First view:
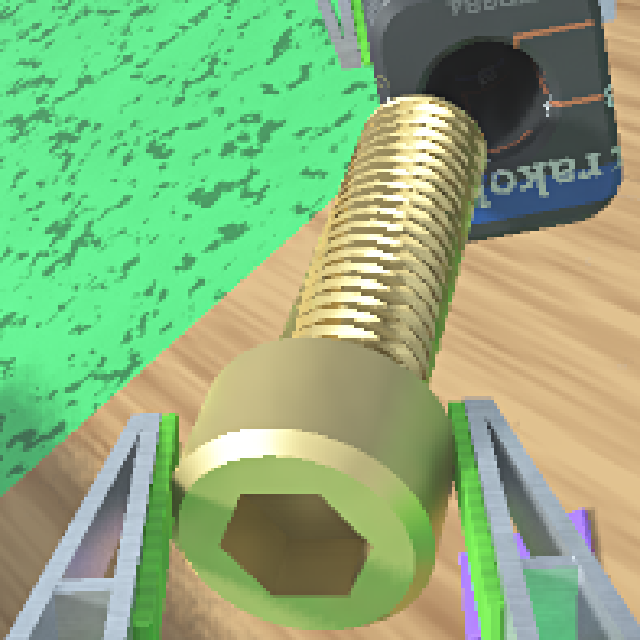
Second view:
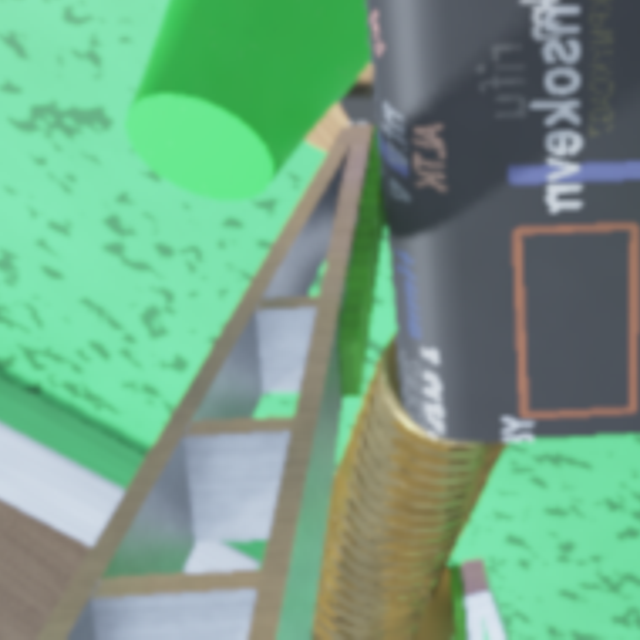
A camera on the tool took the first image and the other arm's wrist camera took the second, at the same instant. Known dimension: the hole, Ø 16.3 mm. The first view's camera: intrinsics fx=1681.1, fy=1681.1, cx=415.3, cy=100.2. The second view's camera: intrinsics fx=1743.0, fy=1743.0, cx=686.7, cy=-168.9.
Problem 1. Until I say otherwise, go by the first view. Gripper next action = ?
Tilt the held piece's back end 17° right and 8° toward the camera, pivoting on its tip. Move the held piece 8.8 mm right. Then slide it straight in.
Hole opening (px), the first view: (487, 106)
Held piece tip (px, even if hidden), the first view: (424, 147)
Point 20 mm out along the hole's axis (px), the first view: (507, 166)
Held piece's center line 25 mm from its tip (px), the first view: (383, 272)
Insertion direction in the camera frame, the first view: [-0.07, -0.34, 0.94]
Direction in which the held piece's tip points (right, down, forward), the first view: [0.18, -0.52, 0.83]
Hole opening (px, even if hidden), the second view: (540, 317)
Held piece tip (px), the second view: (456, 370)
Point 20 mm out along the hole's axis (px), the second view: (544, 452)
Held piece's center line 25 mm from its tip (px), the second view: (403, 495)
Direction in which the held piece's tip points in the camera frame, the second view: [0.31, -0.74, -0.60]
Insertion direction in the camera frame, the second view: [0.02, -0.86, -0.51]
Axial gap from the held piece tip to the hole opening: 7.9 mm
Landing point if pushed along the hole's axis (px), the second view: (452, 315)
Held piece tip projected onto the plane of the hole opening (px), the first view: (419, 124)
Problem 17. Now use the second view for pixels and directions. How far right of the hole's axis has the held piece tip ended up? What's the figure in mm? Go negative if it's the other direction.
-8.7
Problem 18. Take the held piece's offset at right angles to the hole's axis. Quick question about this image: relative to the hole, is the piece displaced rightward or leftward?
It's displaced leftward.
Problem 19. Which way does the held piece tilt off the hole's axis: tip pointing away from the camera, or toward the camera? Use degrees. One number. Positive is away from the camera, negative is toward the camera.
-10
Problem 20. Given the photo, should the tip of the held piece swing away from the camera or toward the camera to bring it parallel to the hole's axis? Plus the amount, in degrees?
10° away
